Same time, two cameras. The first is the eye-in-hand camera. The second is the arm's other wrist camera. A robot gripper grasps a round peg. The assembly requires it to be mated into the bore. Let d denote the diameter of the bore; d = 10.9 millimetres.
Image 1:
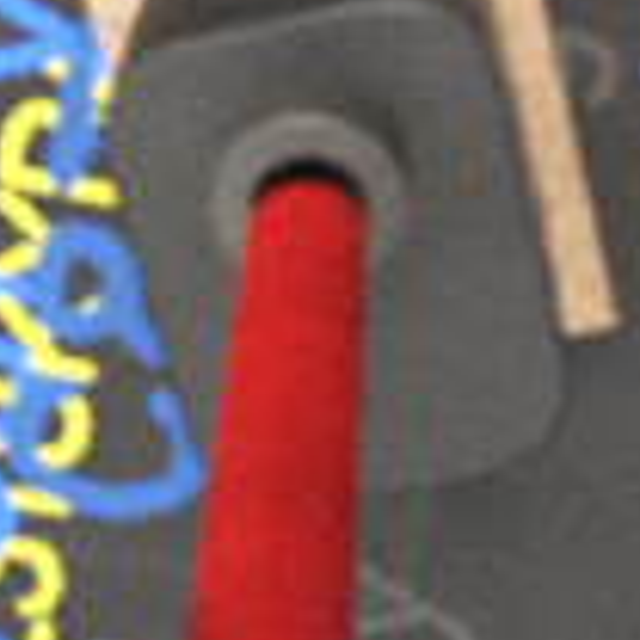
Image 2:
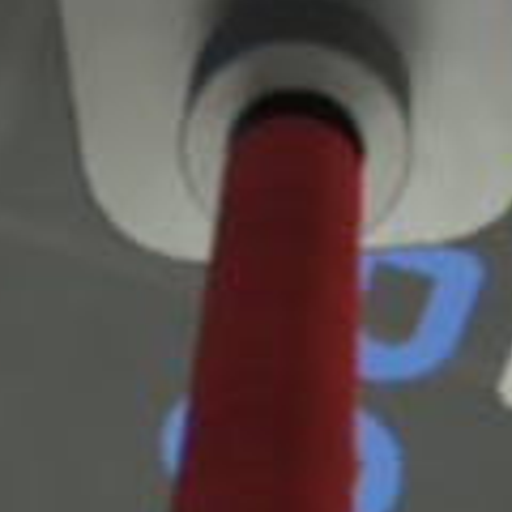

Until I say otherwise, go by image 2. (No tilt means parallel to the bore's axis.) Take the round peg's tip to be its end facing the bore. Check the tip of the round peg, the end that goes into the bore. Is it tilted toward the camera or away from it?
Away from it

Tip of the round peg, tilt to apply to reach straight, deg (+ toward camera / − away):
2°
